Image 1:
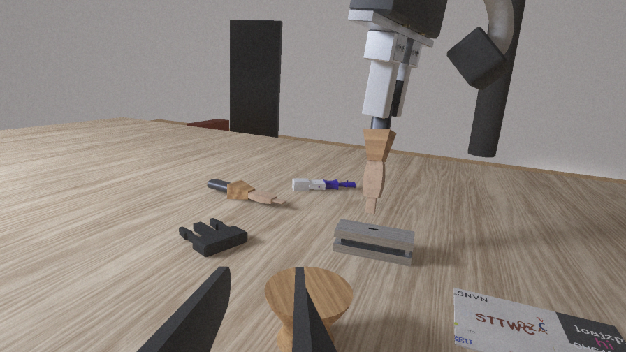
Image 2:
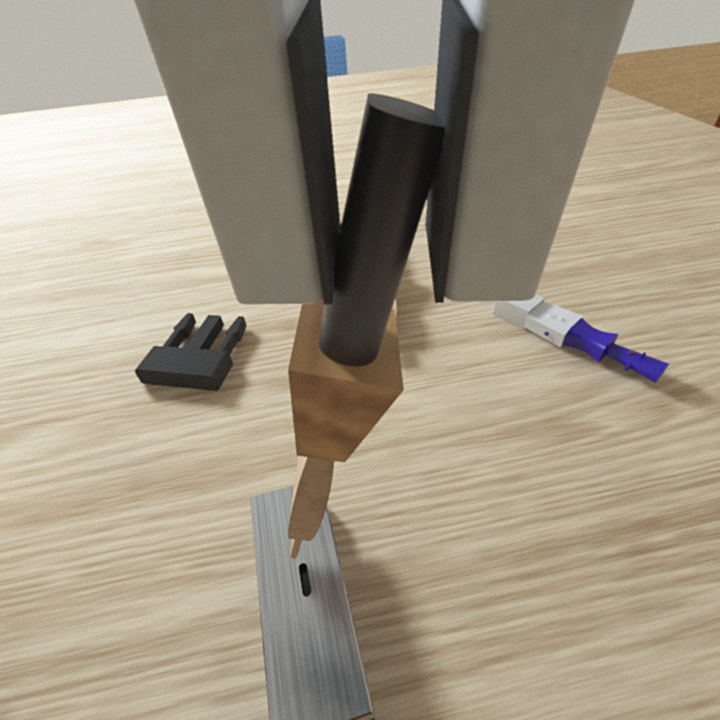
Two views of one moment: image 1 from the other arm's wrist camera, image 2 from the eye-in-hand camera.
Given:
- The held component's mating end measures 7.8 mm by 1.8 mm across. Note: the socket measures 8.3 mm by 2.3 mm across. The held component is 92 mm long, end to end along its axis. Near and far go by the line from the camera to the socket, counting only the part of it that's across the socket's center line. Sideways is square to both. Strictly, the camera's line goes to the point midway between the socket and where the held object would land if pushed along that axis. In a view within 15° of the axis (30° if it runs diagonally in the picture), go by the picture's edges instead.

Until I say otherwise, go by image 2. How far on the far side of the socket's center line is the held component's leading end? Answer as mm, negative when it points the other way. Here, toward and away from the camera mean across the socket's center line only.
3.8
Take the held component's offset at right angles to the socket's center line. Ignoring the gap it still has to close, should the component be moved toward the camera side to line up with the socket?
Yes
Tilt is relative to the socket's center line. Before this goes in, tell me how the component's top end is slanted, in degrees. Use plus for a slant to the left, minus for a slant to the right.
-18°
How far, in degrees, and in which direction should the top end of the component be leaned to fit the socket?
18° to the left
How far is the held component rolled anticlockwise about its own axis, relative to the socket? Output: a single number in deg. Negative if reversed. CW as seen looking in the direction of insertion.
-15
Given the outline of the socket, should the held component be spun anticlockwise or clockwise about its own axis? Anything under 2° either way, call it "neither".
anticlockwise
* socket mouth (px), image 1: (373, 229)
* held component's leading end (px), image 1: (370, 213)
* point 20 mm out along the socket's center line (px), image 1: (376, 204)
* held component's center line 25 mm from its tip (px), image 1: (374, 179)
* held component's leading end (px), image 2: (295, 543)
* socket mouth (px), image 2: (304, 579)
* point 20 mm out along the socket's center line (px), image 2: (290, 546)
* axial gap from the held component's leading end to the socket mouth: 12.1 mm
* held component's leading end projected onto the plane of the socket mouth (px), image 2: (303, 563)
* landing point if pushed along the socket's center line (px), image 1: (368, 227)
